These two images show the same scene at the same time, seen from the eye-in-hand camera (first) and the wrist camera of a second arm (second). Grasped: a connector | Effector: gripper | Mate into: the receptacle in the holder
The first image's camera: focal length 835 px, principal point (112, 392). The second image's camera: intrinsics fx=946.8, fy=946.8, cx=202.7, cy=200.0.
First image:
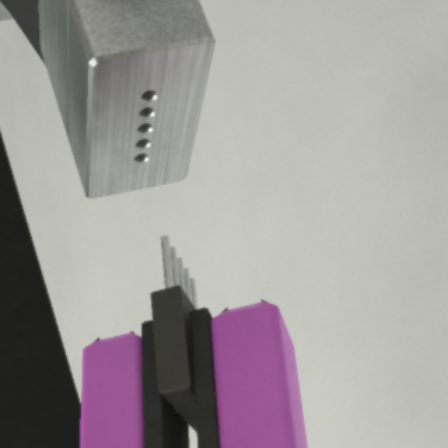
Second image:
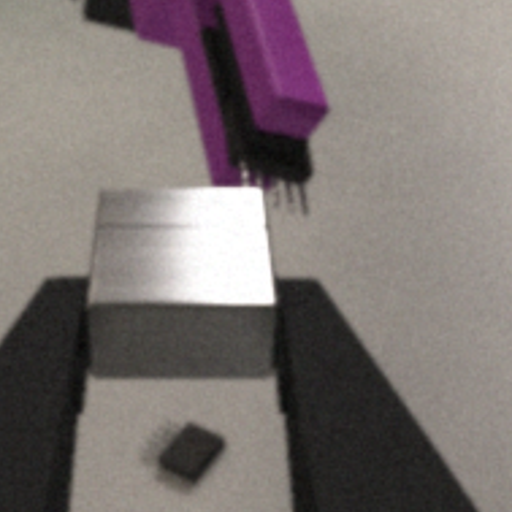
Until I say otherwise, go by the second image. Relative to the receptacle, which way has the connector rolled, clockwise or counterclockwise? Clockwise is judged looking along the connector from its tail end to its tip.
counterclockwise
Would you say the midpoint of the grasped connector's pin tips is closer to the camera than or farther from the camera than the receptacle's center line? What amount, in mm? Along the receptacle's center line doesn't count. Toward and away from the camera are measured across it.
farther, 4.3 mm
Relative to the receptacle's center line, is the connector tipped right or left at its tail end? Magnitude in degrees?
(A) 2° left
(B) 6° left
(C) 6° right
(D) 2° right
A
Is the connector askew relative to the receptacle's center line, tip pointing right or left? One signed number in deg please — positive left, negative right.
-2
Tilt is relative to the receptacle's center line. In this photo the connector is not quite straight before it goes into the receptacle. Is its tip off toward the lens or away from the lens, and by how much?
Away from the lens, 12°
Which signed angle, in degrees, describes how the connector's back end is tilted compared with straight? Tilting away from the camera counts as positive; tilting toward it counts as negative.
-12°
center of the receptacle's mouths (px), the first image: (144, 129)
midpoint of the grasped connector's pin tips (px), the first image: (178, 259)
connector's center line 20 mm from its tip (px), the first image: (193, 410)
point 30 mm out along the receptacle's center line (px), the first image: (230, 375)
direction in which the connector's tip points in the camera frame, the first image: [-0.05, -0.91, 0.42]
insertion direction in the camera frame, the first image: [-0.26, -0.90, 0.35]
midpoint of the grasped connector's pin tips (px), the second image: (277, 207)
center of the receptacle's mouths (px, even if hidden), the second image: (182, 225)
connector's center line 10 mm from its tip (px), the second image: (270, 160)
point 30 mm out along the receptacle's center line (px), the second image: (182, 117)
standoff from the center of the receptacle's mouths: 8.7 mm
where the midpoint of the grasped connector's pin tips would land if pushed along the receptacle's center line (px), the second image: (282, 242)
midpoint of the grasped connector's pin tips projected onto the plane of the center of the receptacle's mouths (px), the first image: (158, 201)
